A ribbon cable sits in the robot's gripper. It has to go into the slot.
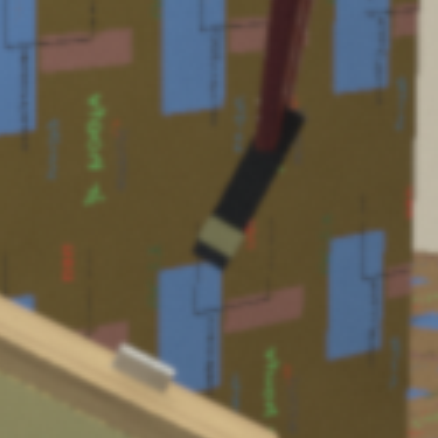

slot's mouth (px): (148, 358)
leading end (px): (207, 262)
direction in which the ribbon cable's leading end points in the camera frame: [-0.40, 0.83, 0.39]
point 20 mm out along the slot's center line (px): (188, 281)
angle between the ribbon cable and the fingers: 19 deg
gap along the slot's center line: 26 mm
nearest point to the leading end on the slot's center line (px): (199, 258)
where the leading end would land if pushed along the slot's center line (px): (155, 362)
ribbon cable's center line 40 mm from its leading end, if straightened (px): (289, 102)

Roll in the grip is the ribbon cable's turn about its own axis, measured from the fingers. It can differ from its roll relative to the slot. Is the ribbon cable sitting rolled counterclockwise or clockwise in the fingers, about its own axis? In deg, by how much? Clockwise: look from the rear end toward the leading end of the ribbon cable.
Hard to tell from this view: probably between 23 deg clockwise and 20 deg counterclockwise. A closer look or another angle would help.

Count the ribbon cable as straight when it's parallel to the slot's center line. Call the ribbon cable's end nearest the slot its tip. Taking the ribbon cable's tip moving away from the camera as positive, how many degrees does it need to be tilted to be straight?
-11°

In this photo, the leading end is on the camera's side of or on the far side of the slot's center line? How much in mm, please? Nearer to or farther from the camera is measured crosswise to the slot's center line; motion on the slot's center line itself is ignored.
Unclear from this view: probably between 13 mm to the camera's side and 5 mm to the far side. A closer look or another angle would help.

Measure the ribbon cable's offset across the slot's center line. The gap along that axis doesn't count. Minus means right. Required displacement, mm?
2 mm

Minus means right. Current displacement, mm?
-2 mm

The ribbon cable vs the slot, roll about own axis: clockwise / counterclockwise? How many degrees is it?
Unclear from this view: probably between 39 deg clockwise and 3 deg counterclockwise. I'd look again from closer, or from another side.
